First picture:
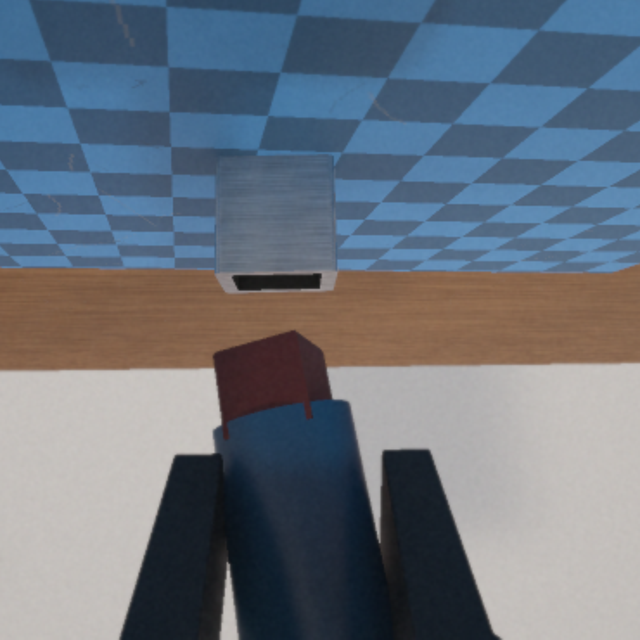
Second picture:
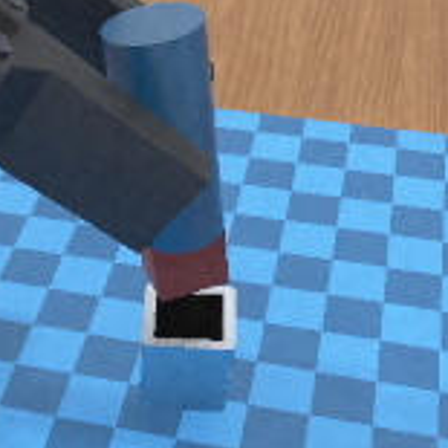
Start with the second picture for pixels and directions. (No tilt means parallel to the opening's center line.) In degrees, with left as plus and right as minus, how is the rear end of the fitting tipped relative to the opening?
+11°

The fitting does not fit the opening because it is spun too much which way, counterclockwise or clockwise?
counterclockwise

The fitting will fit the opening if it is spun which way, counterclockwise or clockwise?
clockwise

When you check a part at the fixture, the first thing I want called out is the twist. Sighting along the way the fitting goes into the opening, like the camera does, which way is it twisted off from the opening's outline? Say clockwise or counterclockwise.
counterclockwise

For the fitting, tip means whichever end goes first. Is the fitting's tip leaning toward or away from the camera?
It's leaning toward the camera.

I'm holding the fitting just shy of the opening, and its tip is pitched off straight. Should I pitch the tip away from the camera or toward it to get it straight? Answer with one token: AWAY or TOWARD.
AWAY

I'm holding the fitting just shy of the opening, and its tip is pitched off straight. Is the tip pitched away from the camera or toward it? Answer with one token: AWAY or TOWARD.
TOWARD

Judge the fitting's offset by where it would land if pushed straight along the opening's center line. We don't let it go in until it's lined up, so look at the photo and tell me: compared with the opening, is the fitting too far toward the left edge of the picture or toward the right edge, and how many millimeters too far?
Toward the left edge, 2 mm

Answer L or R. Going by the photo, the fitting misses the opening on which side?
L

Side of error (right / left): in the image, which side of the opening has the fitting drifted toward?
Left

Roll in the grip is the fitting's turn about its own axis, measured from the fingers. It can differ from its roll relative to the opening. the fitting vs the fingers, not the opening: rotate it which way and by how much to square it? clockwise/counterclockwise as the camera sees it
clockwise, 19°

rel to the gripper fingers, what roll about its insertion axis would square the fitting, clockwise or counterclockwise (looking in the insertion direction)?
clockwise

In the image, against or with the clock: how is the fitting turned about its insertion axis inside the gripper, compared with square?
against the clock

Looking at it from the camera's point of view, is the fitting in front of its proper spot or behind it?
front

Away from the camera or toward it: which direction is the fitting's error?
Toward the camera.
